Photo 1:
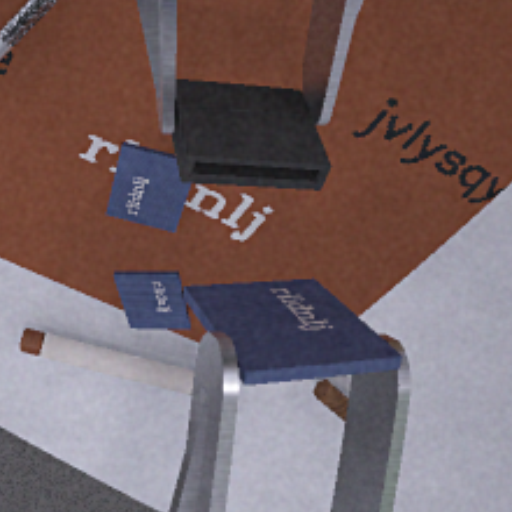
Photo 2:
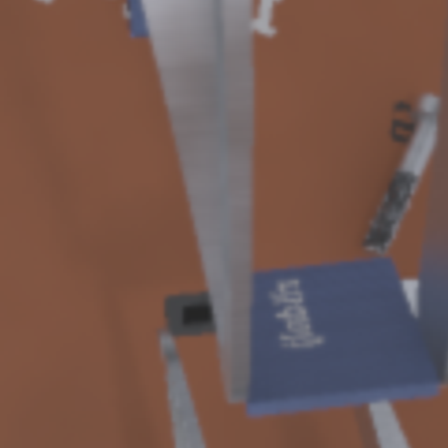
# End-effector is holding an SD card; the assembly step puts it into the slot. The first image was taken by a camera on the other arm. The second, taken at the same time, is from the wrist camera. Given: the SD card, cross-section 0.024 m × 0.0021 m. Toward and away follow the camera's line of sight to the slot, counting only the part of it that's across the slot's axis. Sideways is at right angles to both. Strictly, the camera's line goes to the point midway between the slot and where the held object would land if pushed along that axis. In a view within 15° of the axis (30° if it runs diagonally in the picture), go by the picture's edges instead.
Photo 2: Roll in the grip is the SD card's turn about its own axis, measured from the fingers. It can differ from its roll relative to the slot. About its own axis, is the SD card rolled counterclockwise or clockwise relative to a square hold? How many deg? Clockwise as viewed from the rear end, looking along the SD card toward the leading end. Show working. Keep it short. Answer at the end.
Across its leading end, its midline runs from (225, 280) to (391, 262)
Square in the fingers, that would run from (225, 275) to (391, 267)
So it's rolled about 4° counterclockwise
Answer: 4° counterclockwise

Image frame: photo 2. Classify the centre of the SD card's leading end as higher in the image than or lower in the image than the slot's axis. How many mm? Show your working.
Leading end at (308, 271), slot at (259, 308)
Gap along the axis ≈ 23.4 mm
Pushed straight in, it lands at (286, 276)
Its miss has a component of 32.9 px toward the top of the picture
Scale that way ≈ 6.2 px/mm
Offset = 32.9 / 6.2 = 5.3 mm
Answer: 5.3 mm higher

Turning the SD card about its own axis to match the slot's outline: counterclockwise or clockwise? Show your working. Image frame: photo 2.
Across its leading end, its midline runs from (225, 280) to (391, 262)
Matched to the slot, that would run from (225, 276) to (391, 266)
So it's rolled about 3° counterclockwise
Answer: clockwise

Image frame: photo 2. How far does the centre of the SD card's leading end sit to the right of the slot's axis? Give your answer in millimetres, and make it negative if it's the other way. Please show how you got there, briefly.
Leading end at (308, 271), slot at (259, 308)
Gap along the axis ≈ 23.4 mm
Pushed straight in, it lands at (286, 276)
Its miss has a component of 26.4 px right
Scale that way ≈ 6.16 px/mm
Offset = 26.4 / 6.16 = 4.3 mm
Answer: 4.3

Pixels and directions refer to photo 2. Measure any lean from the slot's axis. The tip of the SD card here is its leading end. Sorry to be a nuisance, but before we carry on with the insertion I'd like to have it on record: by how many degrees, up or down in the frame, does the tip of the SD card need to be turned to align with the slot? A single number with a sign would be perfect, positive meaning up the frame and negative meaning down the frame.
-31°

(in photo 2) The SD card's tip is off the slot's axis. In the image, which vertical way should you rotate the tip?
Down

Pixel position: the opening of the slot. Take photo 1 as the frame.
(257, 173)

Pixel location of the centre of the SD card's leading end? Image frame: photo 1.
(250, 287)

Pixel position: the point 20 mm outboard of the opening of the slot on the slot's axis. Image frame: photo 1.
(280, 255)

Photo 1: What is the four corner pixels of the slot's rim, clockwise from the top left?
(195, 163), (319, 172), (315, 183), (192, 175)

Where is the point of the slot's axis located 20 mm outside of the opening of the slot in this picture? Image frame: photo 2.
(275, 307)

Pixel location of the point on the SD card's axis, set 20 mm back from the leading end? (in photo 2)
(329, 346)

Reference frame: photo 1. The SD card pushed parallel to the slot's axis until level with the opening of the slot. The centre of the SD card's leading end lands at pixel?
(227, 190)

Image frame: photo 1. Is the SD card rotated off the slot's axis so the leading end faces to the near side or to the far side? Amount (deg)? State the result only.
28° to the far side

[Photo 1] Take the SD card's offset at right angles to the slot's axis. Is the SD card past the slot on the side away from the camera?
Yes

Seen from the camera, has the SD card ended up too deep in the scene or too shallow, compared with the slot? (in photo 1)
Too deep
